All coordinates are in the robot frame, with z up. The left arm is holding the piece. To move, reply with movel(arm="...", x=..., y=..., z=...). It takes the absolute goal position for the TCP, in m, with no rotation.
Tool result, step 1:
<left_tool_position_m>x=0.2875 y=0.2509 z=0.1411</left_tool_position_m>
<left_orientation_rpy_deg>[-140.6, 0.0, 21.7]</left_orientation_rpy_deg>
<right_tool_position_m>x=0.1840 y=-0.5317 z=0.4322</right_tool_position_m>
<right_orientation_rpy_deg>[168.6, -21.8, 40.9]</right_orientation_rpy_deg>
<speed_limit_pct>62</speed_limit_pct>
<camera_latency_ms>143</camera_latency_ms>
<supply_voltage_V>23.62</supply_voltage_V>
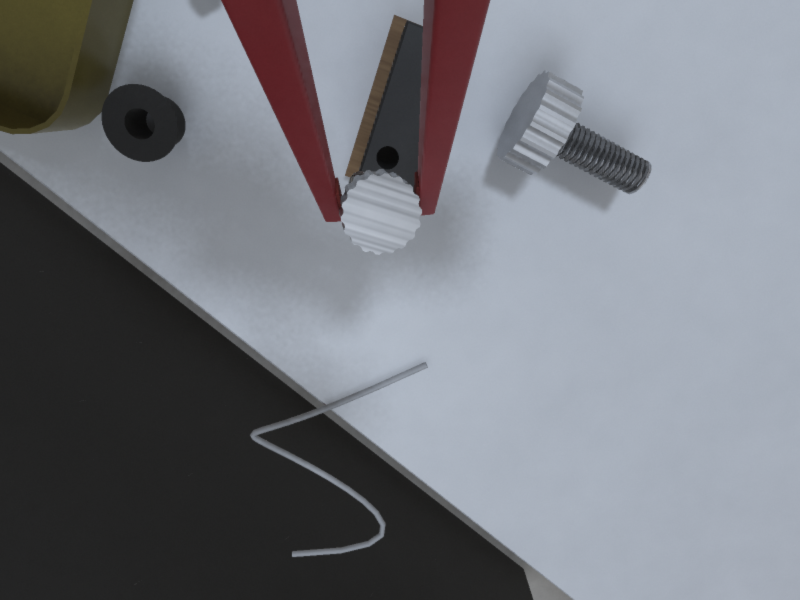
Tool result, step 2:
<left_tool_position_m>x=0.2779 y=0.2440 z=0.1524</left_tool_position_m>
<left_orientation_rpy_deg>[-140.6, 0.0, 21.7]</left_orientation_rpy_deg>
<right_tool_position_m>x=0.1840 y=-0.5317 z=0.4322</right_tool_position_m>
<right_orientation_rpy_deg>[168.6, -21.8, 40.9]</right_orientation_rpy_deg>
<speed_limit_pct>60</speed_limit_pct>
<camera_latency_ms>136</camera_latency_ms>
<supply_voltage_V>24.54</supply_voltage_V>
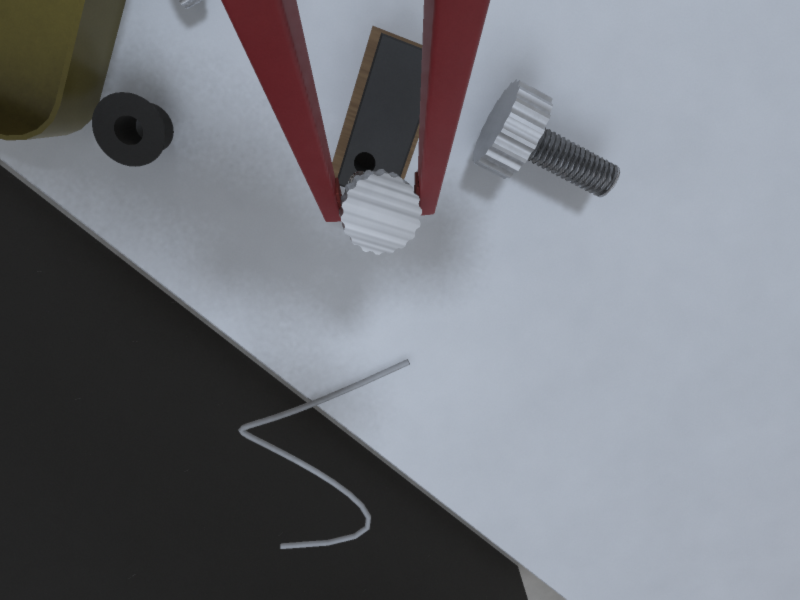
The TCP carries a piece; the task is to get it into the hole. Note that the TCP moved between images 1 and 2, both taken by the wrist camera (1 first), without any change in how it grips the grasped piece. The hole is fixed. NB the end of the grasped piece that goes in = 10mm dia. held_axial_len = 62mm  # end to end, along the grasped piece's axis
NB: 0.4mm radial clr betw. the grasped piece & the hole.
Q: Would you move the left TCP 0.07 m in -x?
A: movel(arm="left", x=0.2079, y=0.2440, z=0.1524)
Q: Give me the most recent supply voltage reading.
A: 24.54 V
